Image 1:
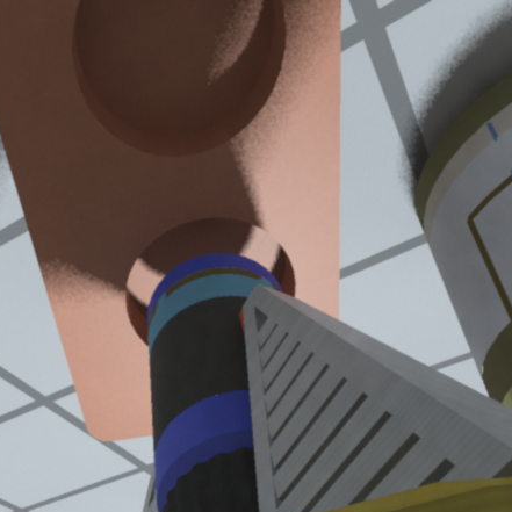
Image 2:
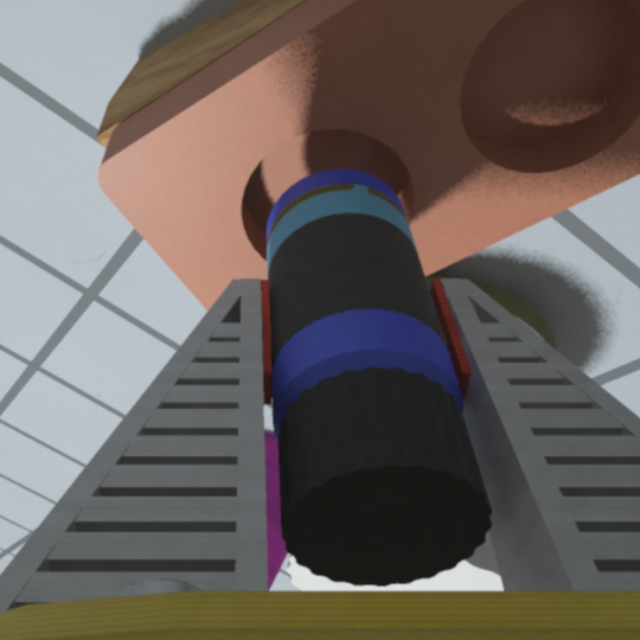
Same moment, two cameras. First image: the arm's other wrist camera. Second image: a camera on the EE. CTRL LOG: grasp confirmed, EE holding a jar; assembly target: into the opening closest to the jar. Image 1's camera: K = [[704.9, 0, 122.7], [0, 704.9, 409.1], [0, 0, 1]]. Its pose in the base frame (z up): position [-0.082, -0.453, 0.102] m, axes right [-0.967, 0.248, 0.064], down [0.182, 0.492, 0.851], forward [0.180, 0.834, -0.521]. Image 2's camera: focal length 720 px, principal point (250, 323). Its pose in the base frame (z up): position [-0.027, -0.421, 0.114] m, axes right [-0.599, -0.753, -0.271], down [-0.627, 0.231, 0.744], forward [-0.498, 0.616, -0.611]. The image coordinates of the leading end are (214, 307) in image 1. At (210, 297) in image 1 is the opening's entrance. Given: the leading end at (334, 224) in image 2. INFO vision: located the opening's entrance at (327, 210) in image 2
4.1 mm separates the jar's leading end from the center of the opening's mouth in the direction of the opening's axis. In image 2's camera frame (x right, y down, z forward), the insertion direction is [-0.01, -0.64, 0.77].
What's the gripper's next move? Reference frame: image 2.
It's lined up and straight, so push it straight in.
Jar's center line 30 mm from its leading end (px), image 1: (239, 441)
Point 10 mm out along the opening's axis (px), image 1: (216, 332)
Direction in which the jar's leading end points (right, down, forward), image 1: [0.00, -0.64, 0.77]
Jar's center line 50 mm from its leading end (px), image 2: (381, 502)
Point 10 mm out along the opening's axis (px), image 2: (333, 246)
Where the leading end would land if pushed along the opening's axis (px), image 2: (331, 209)
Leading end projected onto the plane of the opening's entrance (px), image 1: (211, 293)
